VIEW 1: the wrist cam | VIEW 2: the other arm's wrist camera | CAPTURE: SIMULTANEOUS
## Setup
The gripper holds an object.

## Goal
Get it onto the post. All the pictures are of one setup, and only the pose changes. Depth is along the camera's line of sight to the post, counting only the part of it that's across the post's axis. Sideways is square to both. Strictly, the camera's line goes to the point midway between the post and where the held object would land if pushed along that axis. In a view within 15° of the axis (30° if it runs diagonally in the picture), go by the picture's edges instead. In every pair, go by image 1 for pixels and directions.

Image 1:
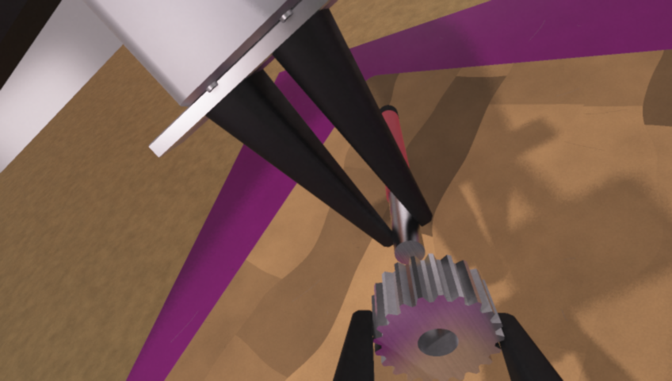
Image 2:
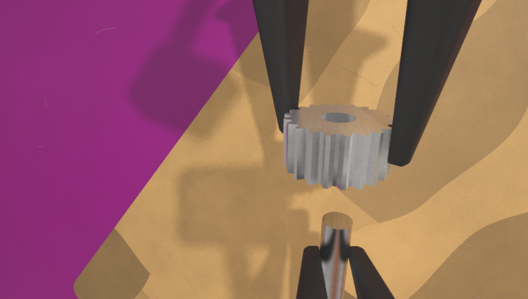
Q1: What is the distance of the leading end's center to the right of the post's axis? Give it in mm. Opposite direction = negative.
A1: +4

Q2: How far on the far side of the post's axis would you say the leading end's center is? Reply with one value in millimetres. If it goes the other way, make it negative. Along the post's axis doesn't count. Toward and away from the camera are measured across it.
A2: +3

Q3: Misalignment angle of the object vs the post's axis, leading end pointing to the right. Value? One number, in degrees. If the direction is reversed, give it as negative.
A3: -1

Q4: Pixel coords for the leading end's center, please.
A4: [428, 298]

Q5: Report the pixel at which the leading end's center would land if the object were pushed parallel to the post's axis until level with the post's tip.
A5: [420, 257]

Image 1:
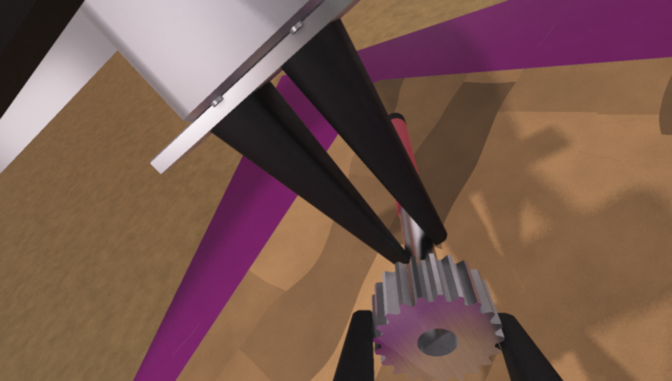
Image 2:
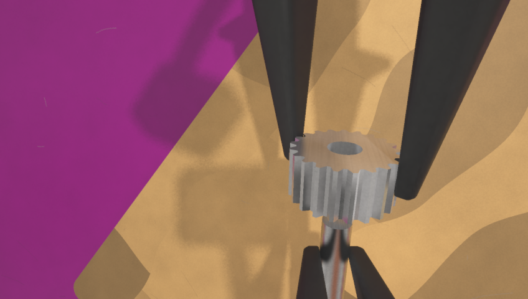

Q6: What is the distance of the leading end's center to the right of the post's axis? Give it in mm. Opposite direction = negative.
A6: 0

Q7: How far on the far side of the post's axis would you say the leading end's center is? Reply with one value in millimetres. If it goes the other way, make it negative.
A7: 0

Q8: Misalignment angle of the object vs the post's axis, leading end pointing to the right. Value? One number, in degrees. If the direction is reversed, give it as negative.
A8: 0

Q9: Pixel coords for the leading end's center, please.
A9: [429, 298]

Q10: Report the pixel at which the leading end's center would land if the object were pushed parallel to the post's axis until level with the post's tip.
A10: [424, 274]

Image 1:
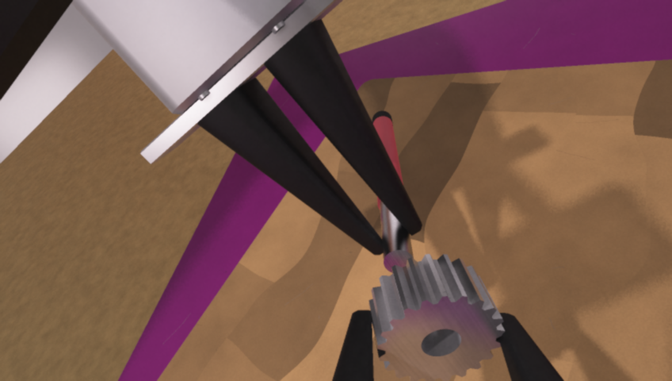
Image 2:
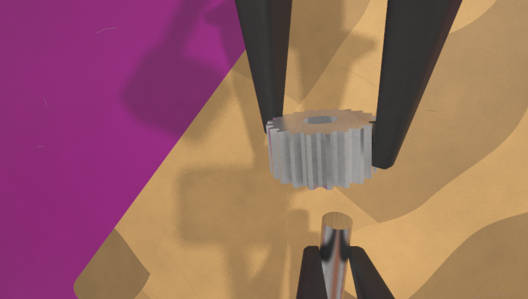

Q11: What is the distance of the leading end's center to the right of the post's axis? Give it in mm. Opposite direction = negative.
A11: +7

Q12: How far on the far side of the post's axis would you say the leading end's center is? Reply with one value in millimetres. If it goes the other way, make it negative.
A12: 0

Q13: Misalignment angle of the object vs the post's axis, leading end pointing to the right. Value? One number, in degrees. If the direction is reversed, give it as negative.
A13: -7

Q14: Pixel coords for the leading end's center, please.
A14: [425, 298]

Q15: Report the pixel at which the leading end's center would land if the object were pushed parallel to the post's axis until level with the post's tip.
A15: [418, 258]

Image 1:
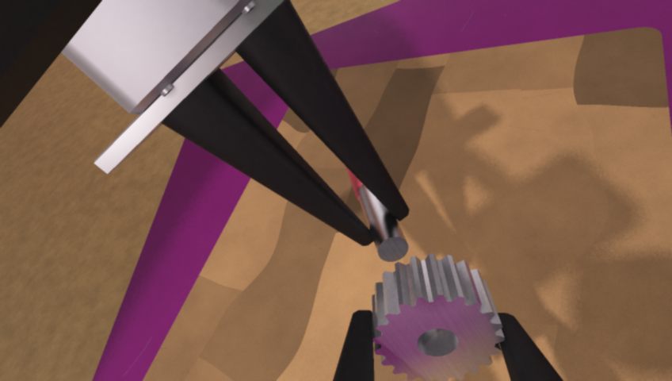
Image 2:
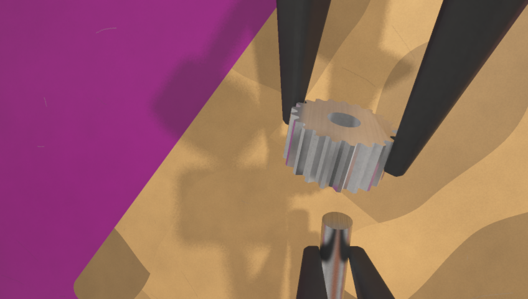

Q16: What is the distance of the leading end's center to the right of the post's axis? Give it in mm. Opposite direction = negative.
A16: +5

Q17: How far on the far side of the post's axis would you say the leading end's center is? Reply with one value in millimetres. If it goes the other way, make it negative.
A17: +8

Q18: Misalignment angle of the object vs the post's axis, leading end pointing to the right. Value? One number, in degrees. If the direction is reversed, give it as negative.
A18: +10

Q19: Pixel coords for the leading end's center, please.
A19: [429, 298]

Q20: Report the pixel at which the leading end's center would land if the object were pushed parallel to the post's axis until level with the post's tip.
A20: [411, 259]

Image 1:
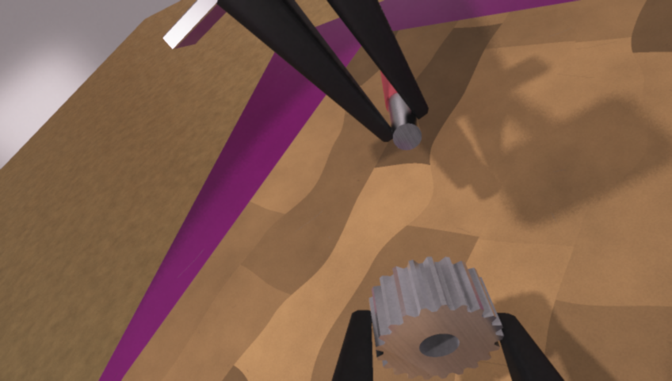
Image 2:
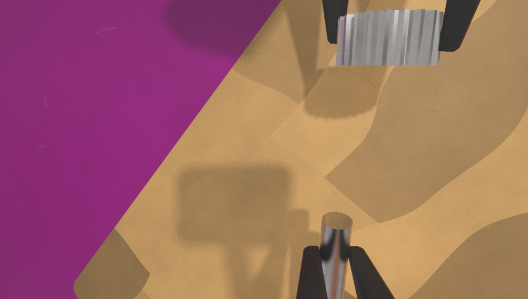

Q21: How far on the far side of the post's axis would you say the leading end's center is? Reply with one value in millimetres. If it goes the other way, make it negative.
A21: +33

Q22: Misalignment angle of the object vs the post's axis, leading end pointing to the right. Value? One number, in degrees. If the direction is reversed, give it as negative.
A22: -4

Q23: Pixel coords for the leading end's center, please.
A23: [426, 297]

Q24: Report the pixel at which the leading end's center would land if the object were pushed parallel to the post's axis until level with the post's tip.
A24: [409, 210]
